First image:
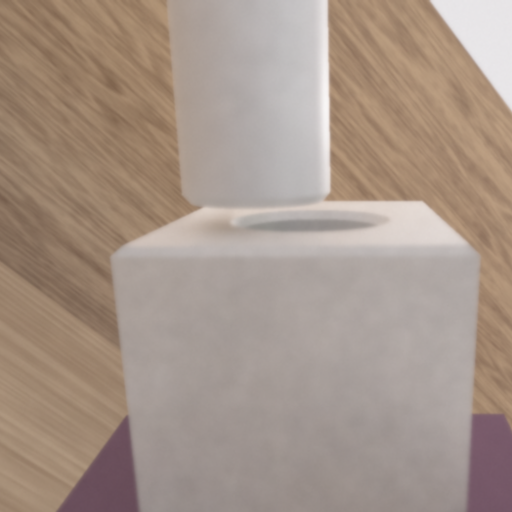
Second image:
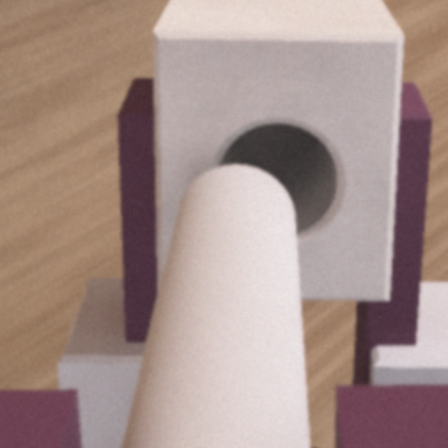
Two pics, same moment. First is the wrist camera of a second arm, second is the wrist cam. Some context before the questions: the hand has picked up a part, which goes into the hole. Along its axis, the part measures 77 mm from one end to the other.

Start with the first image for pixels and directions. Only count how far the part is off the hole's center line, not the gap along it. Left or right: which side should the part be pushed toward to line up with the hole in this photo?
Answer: right
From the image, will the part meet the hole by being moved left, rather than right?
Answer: No
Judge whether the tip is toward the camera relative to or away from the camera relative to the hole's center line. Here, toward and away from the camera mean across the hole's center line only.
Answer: toward
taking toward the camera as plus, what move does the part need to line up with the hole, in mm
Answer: -3.6 mm
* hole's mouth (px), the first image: [311, 219]
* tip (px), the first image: [257, 200]
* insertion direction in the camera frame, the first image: [0.00, 0.97, 0.26]
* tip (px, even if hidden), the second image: [236, 218]
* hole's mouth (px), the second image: [277, 183]
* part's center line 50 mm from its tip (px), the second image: [220, 410]
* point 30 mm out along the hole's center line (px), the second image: [279, 270]
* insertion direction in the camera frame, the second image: [-0.01, -0.29, 0.96]
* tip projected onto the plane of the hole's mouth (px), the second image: [236, 211]
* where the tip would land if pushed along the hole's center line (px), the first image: [258, 224]
